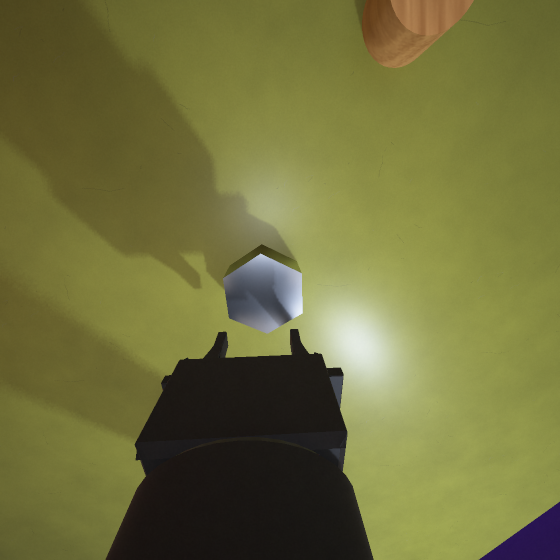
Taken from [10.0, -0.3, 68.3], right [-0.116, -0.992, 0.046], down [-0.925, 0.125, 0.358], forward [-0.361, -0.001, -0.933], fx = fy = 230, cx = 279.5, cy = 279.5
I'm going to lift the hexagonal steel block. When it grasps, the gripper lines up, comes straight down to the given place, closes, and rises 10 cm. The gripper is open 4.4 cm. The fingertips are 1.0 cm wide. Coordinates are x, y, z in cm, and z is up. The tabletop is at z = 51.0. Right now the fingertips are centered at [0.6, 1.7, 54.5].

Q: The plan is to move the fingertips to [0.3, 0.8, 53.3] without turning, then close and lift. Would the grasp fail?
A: Yes.

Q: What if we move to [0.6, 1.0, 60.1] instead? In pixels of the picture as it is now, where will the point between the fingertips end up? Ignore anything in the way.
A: [266, 403]
